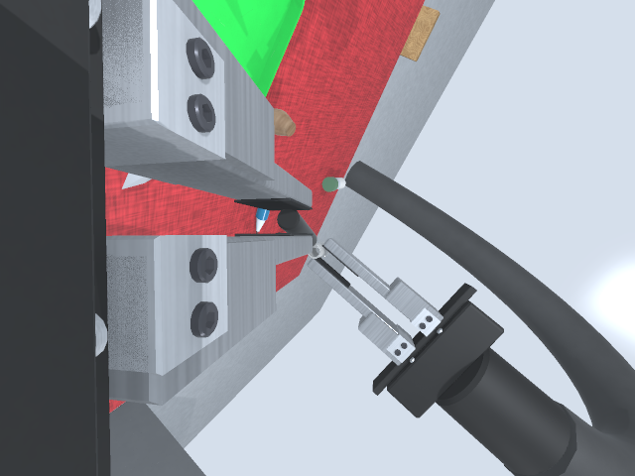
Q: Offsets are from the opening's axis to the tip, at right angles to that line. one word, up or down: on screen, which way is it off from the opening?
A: up
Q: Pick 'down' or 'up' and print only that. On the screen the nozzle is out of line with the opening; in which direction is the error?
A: up
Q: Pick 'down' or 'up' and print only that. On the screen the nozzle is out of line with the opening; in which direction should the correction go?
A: down
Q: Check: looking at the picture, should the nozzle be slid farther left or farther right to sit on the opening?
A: Farther left
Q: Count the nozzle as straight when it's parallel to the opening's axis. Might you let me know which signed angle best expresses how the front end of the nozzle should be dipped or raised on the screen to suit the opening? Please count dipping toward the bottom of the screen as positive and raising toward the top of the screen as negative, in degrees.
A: -12°
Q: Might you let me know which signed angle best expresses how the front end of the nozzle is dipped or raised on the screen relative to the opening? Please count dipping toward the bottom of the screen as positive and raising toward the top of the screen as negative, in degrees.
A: +12°
